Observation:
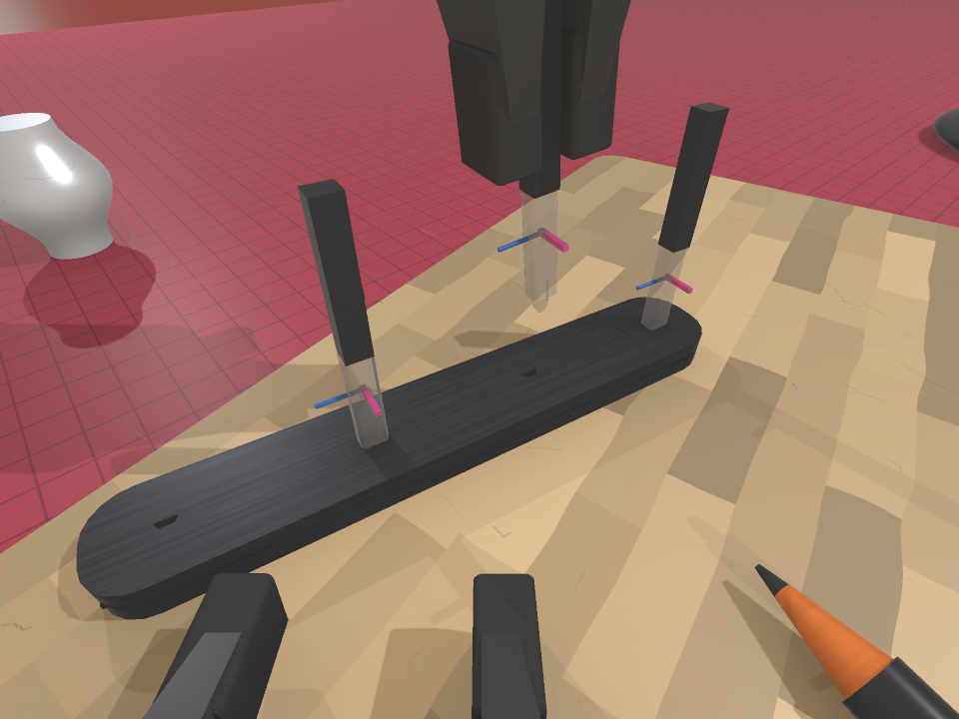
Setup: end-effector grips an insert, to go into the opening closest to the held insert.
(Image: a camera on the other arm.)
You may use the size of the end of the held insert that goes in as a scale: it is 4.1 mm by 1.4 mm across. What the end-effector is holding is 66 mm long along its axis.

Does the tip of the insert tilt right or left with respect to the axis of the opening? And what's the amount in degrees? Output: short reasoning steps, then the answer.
Tip at (541,310)
30 mm back along its center line: (539,194)
If it were straight, that would be at (551,190)
The difference has a component of 12.0 px left
At about 4.95 px/mm, that's 12.0 / 4.95 = 2.4 mm
Its tail end leans asin(2.4 / 30) = 5° that way, so its tip points right
Answer: 5° right
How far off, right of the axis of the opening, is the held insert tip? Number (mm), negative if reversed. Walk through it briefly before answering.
Tip at (541,310), opening at (530,373)
Gap along the axis ≈ 20.5 mm
Pushed straight in, it lands at (535,373)
Its miss has a component of 5.8 px right
Scale that way ≈ 3.76 px/mm
Offset = 5.8 / 3.76 = 1.5 mm
Answer: 1.5
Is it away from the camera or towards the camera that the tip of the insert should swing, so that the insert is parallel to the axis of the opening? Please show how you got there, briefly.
If it were straight, the insert would be seen about 55° from end-on
It's seen about 52° from end-on
Its tail end leans 55 - 52 = 3° towards the camera, so its tip points away from the camera
Answer: towards
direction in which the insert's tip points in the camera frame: [0.09, 0.72, 0.69]
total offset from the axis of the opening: 1.5 mm
